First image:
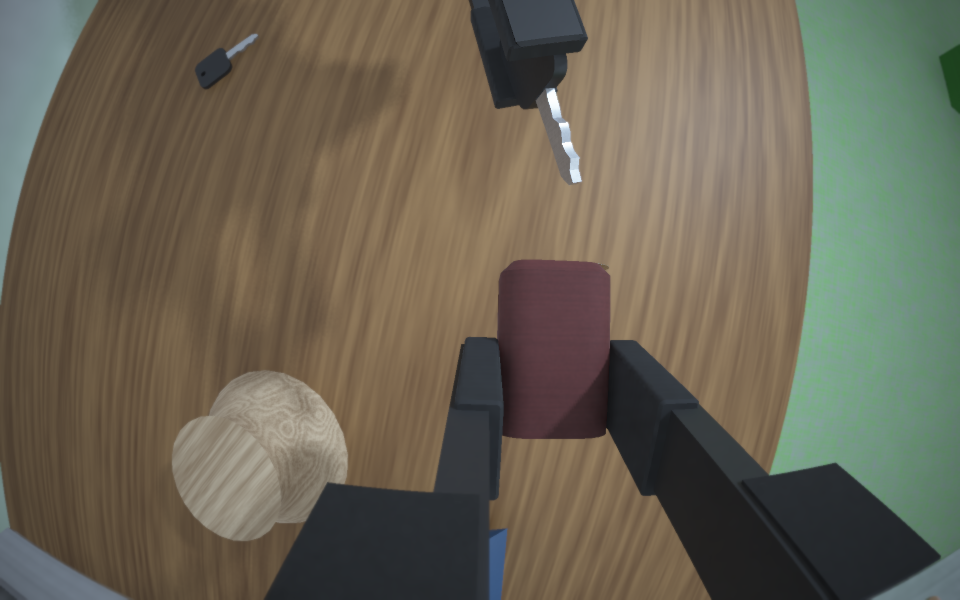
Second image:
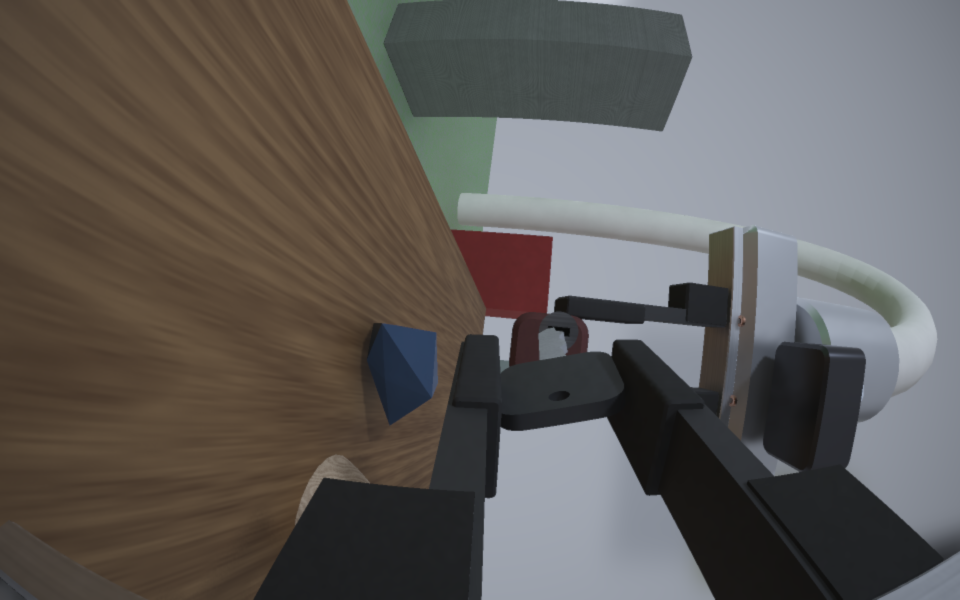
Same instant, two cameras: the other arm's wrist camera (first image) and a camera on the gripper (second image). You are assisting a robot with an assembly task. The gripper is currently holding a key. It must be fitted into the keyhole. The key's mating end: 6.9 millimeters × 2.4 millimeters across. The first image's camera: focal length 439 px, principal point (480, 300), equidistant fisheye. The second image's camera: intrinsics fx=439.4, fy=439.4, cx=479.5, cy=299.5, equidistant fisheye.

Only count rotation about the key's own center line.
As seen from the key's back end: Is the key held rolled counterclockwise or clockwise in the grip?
counterclockwise

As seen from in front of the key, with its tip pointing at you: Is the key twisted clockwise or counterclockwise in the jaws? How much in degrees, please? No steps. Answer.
14° clockwise

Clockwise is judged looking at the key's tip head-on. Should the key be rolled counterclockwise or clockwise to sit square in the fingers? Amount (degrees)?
14° counterclockwise

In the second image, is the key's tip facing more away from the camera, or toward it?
away

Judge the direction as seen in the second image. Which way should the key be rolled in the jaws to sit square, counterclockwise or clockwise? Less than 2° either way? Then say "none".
clockwise
